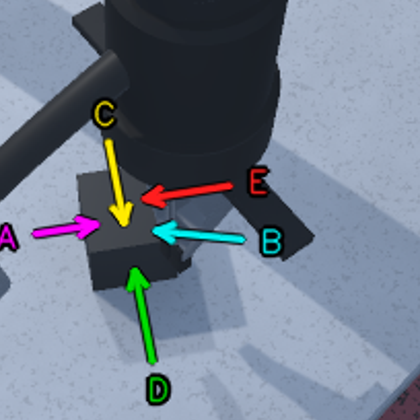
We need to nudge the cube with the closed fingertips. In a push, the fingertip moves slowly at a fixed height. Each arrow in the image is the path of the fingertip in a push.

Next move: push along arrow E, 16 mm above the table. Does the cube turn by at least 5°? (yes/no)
yes
